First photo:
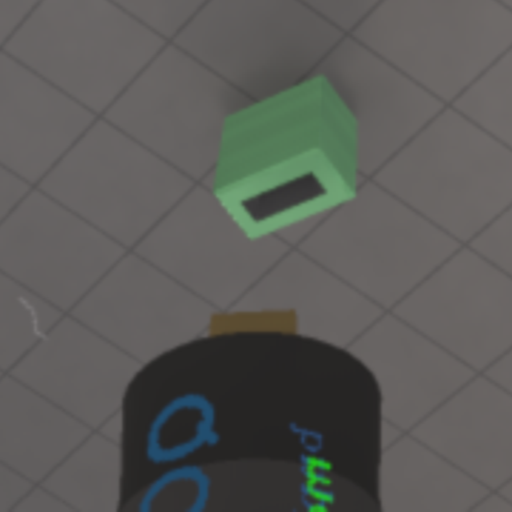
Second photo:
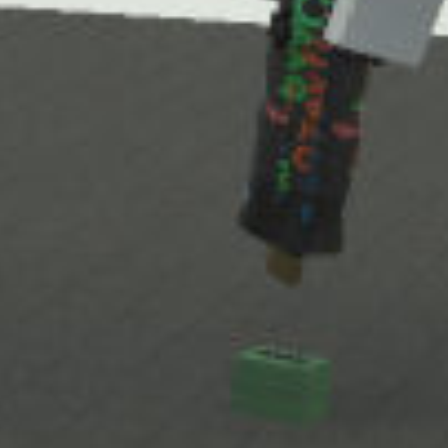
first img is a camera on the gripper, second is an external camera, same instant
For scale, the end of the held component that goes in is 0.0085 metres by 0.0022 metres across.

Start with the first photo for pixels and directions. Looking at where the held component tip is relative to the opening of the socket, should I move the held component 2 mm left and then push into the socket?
Not yet. That move goes the wrong way. Swing the held component's rear end 5 degrees left and 6 degrees to the far side, pivoting on its tip. Roll it 29 degrees counterclockwise, as seen from its rear end. Shift the held component 2 mm right. Then push it straight in.
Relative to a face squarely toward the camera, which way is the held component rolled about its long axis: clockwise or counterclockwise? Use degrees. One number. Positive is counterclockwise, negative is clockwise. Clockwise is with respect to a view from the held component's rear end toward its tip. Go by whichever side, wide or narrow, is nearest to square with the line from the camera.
5
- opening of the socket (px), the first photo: (283, 197)
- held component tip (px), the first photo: (254, 320)
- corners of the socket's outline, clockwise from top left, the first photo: (239, 202), (311, 171), (328, 192), (255, 222)
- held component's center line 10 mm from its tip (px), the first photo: (251, 432)
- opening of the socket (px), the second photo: (282, 356)
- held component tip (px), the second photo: (282, 278)
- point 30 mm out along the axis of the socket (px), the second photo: (289, 180)
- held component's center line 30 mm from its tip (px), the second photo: (312, 104)
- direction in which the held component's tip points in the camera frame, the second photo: [-0.14, 0.95, 0.27]
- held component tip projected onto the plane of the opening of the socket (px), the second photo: (279, 354)
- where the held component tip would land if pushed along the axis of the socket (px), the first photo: (267, 195)
